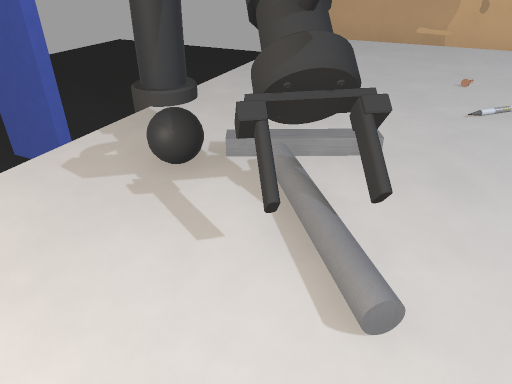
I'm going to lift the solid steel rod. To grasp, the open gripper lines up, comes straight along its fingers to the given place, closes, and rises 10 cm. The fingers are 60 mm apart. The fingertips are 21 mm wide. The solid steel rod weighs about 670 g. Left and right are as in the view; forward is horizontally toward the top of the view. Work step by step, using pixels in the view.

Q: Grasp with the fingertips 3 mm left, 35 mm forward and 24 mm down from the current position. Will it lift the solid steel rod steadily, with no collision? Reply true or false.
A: Open fingertips: (270, 208) and (352, 201)
Their height above the table: 15 mm
Way in: clear.
The fingers overlap it by 25 mm from their tips.
Width at the pads: 23 mm
Once gripped, the pads press on it about 5° from head-on.
Weight: about 670 g
Center of mass: (314, 212)
The pads can hold that.
Answer: true
